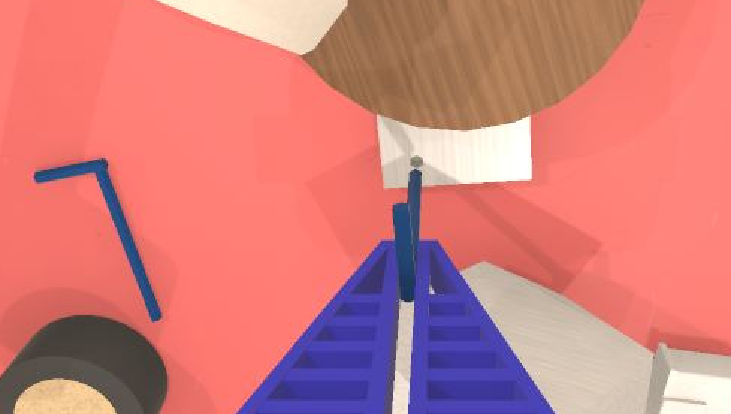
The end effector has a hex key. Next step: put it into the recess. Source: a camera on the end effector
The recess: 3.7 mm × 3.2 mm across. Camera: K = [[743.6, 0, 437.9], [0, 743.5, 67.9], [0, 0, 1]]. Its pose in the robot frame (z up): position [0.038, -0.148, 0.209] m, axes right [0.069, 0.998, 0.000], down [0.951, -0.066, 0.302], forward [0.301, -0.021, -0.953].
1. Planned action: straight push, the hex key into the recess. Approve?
Yes. It's lined up and straight, so guide it straight in.

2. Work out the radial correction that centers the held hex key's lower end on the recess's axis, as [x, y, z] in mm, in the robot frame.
[-0.1, 0.0, 0.0]

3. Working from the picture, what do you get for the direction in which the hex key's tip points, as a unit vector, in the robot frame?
[0.00, 0.00, -1.00]

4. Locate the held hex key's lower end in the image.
[415, 174]

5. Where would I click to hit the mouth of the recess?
[416, 162]

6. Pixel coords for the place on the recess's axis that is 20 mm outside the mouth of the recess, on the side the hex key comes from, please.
[414, 198]

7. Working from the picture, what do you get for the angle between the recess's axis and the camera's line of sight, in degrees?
25 deg

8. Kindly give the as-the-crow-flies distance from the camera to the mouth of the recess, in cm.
19.2 cm

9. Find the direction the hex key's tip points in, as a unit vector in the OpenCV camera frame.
[0.00, -0.30, 0.95]

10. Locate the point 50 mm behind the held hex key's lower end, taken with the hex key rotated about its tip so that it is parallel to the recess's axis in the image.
[407, 294]

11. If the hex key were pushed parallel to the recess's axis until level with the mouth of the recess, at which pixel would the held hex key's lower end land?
[416, 162]

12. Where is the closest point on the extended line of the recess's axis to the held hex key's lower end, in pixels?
[415, 174]
